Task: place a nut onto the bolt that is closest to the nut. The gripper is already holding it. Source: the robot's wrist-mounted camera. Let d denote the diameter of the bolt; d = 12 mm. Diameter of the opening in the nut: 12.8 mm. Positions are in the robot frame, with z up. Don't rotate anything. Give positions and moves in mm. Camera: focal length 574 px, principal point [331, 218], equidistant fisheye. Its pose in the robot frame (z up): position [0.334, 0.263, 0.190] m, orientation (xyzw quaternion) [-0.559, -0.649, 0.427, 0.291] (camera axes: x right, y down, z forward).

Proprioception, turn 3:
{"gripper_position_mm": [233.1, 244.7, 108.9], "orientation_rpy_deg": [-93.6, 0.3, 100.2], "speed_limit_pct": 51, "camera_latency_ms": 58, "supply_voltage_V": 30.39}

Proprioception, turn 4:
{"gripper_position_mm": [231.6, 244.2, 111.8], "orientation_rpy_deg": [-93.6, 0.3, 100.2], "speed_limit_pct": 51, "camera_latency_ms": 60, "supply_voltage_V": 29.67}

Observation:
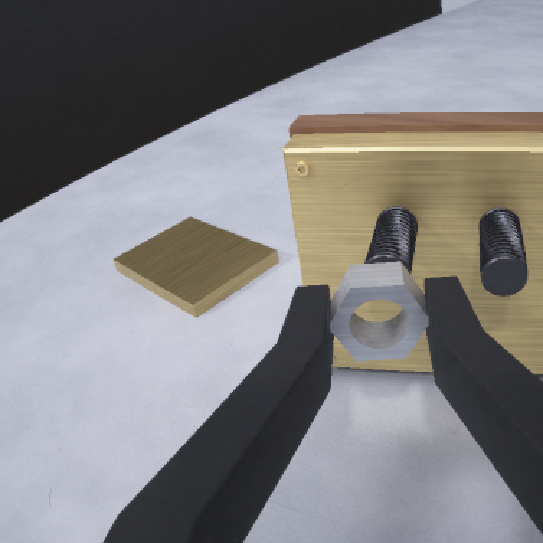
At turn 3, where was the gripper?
[233.1, 244.7, 108.9]
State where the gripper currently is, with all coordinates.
[231.6, 244.2, 111.8]
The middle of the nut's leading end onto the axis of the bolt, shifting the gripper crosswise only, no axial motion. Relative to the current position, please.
[0.0, 0.5, -0.6]
